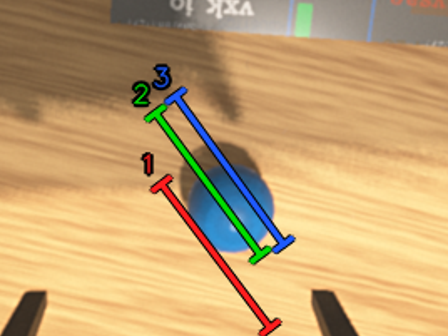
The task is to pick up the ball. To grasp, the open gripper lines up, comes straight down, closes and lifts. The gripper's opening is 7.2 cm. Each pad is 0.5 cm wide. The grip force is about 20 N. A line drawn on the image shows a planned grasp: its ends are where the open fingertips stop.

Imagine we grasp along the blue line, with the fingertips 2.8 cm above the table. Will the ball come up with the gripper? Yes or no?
No
